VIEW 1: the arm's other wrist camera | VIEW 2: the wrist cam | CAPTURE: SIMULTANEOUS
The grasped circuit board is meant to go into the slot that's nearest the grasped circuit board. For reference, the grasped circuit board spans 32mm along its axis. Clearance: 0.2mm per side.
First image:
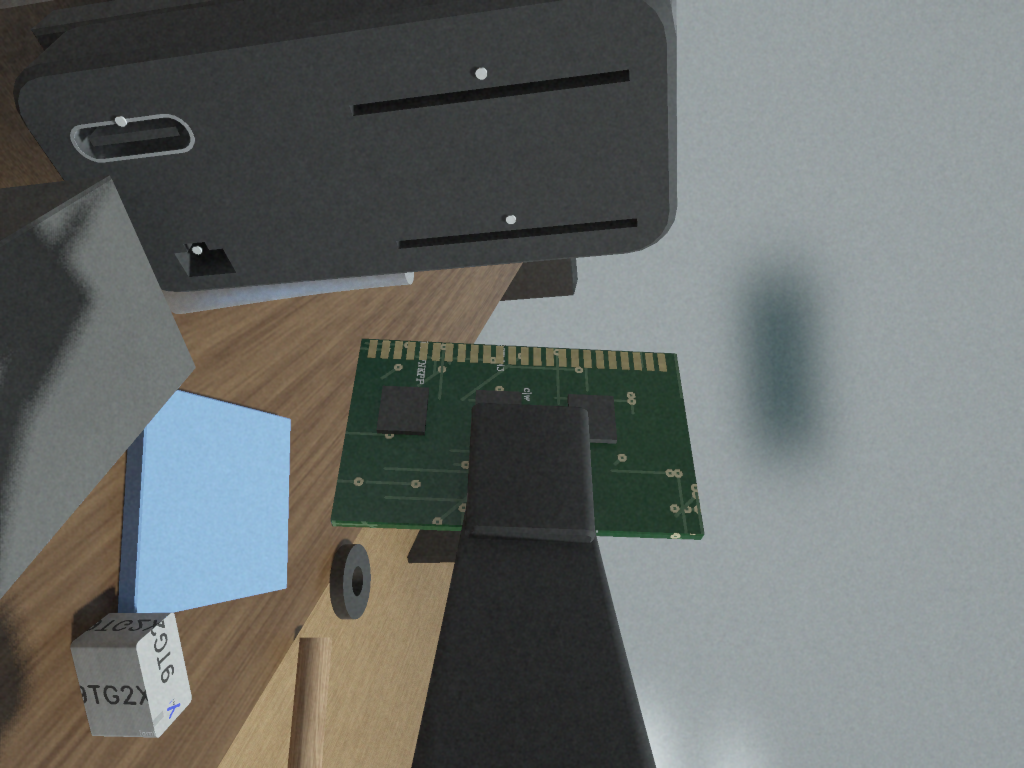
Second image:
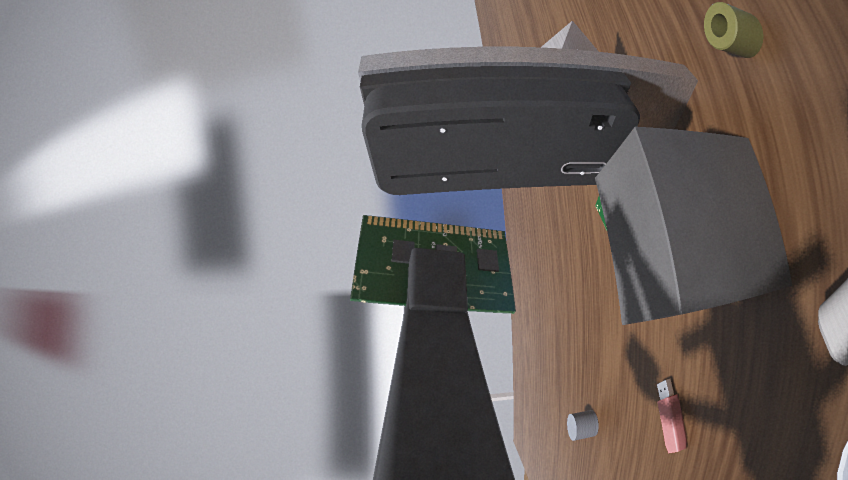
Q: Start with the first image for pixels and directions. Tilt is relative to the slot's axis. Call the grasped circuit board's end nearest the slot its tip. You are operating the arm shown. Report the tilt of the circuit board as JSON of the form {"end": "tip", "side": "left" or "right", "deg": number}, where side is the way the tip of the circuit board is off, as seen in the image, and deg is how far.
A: {"end": "tip", "side": "left", "deg": 4}
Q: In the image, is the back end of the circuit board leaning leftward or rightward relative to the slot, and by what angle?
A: Rightward, 4°
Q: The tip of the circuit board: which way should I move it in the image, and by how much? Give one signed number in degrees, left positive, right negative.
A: -4°
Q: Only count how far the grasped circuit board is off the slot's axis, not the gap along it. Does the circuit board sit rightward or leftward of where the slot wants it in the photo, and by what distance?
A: Rightward, 3.3 mm
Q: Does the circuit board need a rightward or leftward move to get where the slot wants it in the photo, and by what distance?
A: Leftward, 3.3 mm
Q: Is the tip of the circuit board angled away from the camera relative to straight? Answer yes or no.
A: no
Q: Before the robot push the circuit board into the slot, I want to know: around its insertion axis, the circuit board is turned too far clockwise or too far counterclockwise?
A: Too far clockwise
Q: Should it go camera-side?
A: No.
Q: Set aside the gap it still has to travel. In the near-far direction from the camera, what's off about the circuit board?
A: It's too near the camera.
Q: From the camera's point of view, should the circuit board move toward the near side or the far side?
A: Toward the far side.
